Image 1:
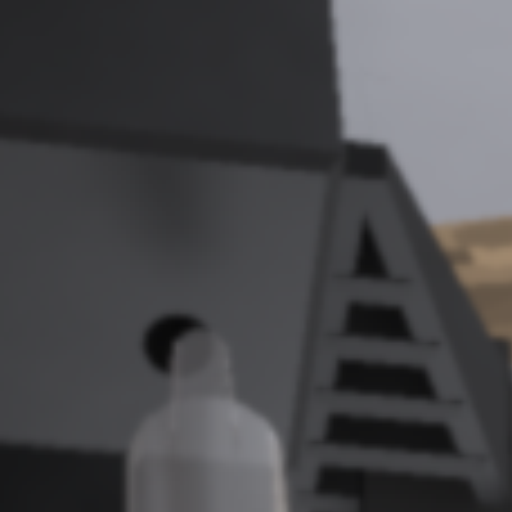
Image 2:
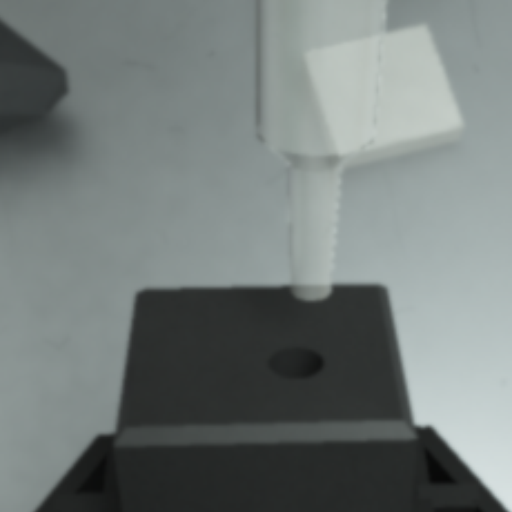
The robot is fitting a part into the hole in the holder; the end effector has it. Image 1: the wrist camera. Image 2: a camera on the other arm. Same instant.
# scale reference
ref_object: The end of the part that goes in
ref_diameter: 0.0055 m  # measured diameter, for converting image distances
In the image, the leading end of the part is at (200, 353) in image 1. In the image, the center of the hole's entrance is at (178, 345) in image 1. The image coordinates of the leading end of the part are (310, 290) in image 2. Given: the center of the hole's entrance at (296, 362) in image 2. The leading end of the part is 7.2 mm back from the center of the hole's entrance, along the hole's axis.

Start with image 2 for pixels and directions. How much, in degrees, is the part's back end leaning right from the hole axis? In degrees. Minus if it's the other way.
1
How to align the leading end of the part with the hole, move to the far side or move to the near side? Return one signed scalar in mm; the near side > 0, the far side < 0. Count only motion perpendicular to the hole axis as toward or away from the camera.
3.6
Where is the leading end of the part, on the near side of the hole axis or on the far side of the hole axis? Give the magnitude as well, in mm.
Far side, 3.6 mm
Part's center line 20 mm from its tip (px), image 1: (205, 481)
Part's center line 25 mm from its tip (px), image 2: (318, 56)
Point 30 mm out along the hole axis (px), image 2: (295, 95)
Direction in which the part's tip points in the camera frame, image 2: [-0.02, 0.77, 0.63]
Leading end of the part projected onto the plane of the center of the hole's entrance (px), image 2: (309, 345)
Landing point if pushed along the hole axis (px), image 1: (201, 311)
